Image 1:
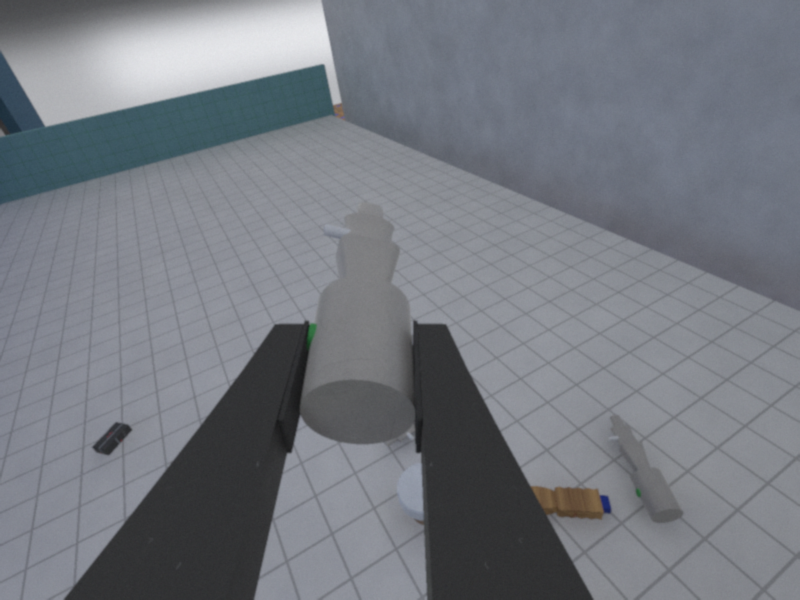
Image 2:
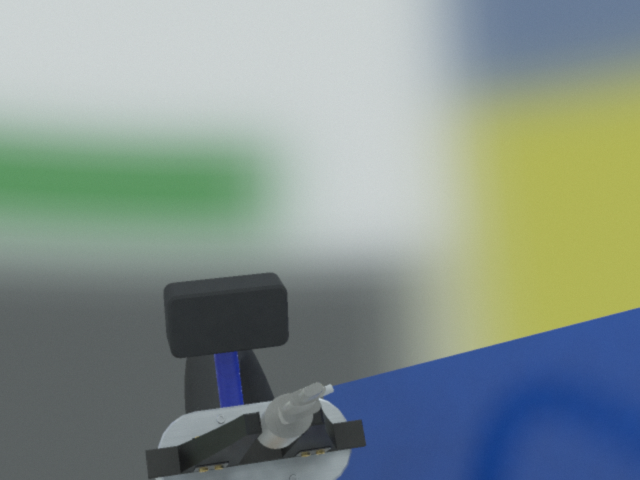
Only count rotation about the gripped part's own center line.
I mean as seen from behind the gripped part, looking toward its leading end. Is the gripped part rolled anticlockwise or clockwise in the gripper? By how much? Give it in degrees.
Clockwise, 15°
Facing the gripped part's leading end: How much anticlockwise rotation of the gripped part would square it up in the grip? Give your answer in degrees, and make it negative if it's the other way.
-15
